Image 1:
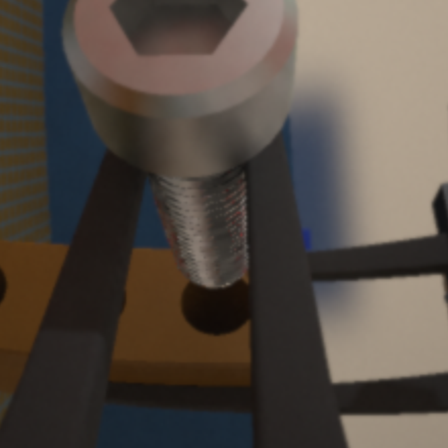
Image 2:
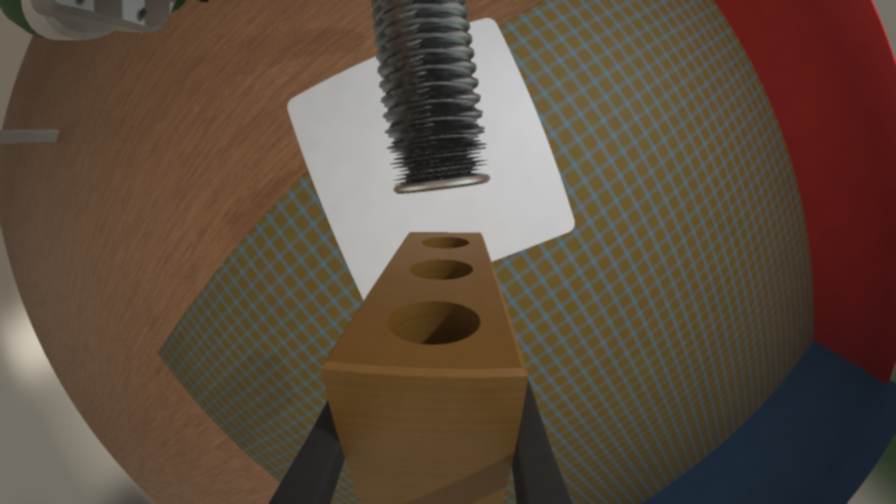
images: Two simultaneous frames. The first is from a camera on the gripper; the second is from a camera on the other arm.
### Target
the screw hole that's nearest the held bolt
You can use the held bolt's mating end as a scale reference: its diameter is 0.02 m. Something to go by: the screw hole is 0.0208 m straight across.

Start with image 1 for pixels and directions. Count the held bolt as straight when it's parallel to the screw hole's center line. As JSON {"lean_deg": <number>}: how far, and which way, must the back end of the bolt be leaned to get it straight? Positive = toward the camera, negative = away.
{"lean_deg": -7}
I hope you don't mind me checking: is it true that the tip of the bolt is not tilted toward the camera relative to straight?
Yes
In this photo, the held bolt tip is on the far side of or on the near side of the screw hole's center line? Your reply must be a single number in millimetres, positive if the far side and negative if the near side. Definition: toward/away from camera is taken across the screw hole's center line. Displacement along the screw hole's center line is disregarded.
+2
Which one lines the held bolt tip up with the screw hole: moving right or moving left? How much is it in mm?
0 mm
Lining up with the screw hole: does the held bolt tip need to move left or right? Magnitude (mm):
0 mm
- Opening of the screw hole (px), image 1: [217, 302]
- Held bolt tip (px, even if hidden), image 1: [214, 252]
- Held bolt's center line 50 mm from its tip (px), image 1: [200, 163]
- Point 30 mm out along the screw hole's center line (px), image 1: [213, 258]
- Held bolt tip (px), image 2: [442, 187]
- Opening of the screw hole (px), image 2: [433, 320]
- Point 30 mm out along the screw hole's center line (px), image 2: [431, 182]
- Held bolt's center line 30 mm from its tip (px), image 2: [424, 44]
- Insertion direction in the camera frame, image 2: [0.00, 0.96, 0.27]
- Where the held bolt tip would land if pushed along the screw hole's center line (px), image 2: [443, 320]
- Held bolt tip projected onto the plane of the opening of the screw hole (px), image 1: [217, 295]
